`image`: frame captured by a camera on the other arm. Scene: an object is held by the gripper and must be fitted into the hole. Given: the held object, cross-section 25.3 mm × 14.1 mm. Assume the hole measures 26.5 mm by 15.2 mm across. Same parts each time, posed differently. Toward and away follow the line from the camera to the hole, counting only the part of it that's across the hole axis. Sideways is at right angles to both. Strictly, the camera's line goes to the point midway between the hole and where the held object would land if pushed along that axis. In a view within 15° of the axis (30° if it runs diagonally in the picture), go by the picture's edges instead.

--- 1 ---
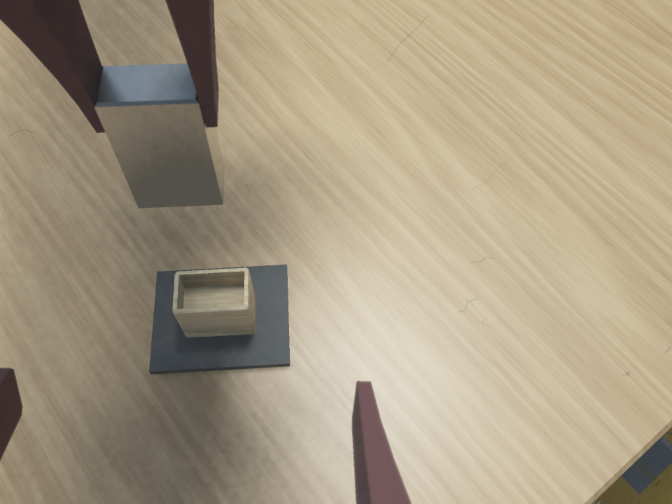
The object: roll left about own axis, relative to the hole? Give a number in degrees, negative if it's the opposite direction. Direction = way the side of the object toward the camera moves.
0
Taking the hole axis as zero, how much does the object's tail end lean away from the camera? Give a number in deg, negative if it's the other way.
1
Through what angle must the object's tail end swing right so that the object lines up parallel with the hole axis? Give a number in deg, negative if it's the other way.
-1
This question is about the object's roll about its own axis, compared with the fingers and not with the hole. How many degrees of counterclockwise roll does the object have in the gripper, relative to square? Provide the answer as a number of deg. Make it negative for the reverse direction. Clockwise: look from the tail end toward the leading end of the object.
0
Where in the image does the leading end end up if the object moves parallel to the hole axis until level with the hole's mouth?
(218, 289)

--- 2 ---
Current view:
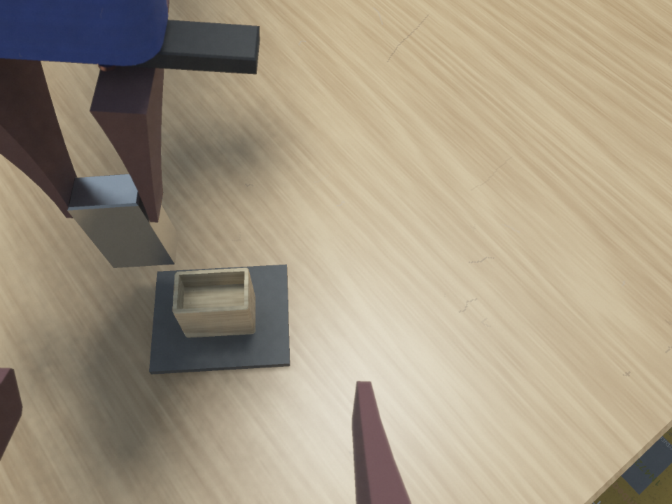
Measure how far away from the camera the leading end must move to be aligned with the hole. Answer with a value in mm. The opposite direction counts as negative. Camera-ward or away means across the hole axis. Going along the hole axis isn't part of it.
-27.5
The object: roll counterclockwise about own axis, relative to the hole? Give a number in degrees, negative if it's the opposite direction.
-2
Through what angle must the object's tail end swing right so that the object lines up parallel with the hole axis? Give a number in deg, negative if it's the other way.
4
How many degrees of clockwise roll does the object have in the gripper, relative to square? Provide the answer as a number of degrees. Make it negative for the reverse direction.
-2
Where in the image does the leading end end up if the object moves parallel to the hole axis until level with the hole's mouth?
(147, 253)

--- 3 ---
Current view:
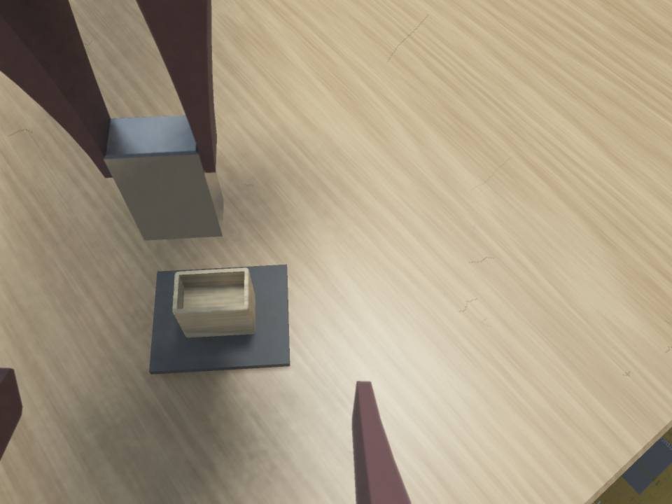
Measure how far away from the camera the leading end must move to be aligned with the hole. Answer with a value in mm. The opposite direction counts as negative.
0.0
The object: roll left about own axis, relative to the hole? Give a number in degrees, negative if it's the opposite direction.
0
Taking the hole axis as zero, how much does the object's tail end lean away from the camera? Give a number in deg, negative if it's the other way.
0
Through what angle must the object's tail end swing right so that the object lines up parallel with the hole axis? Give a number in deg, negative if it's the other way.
0
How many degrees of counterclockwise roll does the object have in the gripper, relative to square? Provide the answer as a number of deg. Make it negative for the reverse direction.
0
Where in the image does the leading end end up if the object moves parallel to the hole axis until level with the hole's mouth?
(211, 289)

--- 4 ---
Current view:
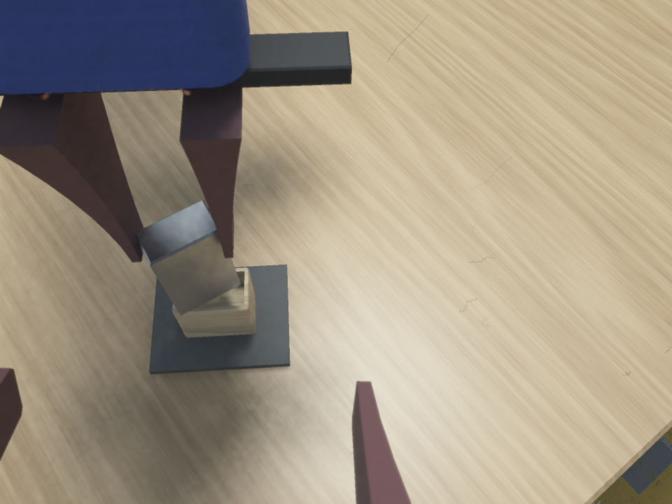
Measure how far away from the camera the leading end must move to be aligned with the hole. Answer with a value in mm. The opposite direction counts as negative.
1.8
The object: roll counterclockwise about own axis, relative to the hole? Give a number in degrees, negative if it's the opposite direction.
27
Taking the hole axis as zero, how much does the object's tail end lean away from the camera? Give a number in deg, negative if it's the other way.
-2
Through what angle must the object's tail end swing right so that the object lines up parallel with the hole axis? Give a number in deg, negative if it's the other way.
2
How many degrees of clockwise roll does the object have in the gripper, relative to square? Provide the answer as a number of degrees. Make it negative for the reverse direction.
-27
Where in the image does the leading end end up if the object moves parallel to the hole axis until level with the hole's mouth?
(207, 295)

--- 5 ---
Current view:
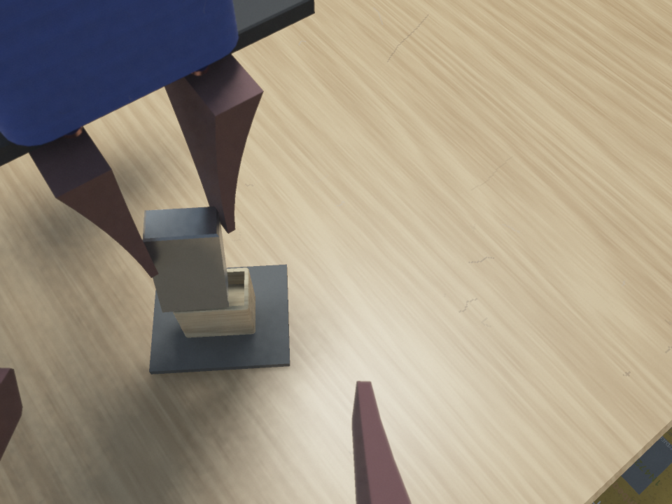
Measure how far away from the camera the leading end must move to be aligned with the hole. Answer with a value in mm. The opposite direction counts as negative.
1.1
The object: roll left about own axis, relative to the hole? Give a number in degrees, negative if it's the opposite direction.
-4
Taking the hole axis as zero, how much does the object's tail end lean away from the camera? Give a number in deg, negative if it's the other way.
7
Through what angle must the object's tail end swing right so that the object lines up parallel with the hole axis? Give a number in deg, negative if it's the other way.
-7
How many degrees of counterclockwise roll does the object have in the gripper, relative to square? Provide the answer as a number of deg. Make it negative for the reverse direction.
-28
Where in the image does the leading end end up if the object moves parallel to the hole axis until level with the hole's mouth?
(196, 298)
